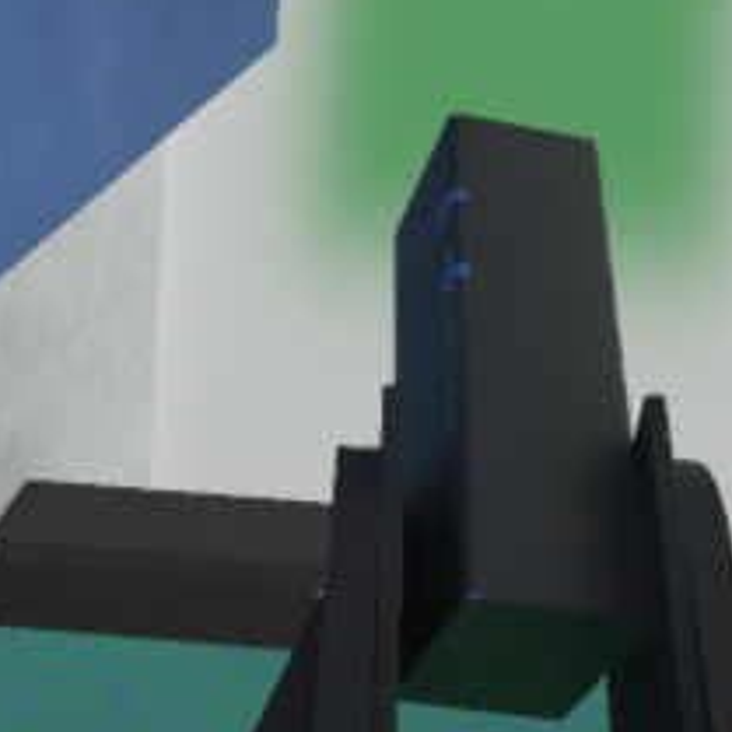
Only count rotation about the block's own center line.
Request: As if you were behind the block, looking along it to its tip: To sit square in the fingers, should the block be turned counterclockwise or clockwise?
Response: counterclockwise
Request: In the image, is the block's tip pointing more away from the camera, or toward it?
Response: away
